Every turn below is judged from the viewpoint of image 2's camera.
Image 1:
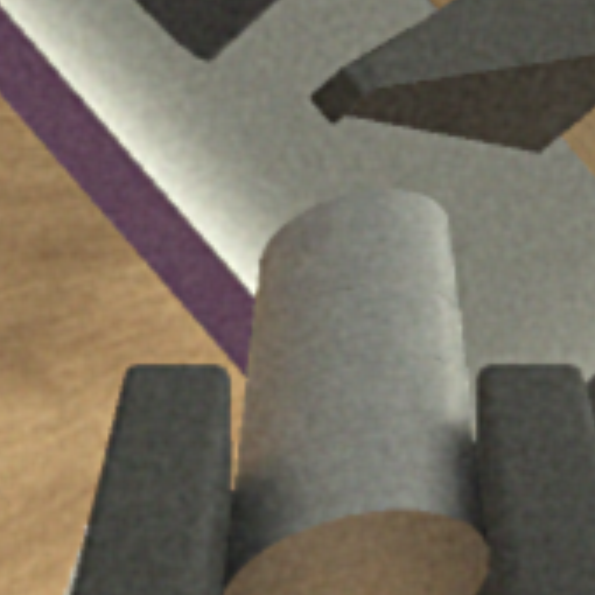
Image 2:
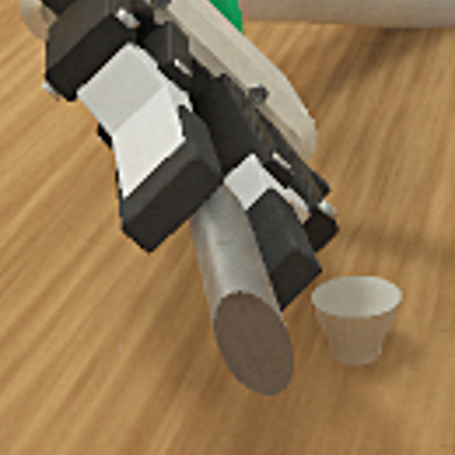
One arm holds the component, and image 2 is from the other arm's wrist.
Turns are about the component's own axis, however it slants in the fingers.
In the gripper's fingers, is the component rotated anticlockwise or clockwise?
clockwise
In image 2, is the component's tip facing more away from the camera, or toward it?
toward
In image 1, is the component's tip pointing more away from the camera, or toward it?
away
